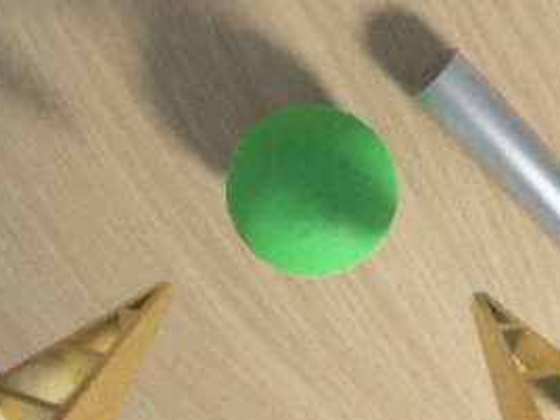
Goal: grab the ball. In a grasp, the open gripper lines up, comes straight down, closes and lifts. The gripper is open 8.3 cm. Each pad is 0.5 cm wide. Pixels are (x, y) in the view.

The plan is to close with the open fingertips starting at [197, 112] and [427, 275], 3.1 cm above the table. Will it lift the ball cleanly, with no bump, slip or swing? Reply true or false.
true
